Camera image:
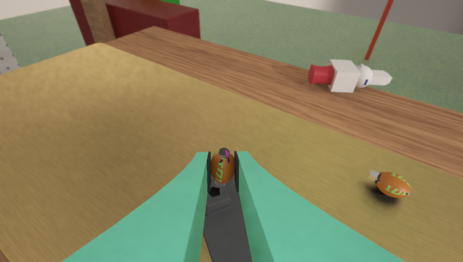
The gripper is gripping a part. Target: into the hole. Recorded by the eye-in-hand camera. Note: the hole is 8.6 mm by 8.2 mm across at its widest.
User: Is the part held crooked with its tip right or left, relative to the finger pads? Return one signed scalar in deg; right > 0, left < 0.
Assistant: -6.0
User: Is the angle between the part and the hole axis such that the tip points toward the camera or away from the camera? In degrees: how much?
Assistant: toward, 1.8 degrees
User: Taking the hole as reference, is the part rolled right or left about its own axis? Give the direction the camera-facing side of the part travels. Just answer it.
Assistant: left
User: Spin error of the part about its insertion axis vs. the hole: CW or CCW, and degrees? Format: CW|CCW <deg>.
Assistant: CW 16.6
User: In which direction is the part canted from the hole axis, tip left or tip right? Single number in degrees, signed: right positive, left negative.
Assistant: -5.8
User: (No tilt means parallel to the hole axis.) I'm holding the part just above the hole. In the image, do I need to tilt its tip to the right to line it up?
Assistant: Yes
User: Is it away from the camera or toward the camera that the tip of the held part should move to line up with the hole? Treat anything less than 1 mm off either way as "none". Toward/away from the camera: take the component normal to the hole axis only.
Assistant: away
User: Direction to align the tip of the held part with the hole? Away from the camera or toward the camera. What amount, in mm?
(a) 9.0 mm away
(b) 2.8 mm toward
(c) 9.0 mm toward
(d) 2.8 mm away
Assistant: d
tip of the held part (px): [220, 183]
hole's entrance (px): [214, 191]
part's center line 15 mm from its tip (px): [222, 166]
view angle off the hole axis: 34.6 degrees
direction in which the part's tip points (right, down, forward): [-0.12, 0.77, 0.62]
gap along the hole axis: 13.0 mm
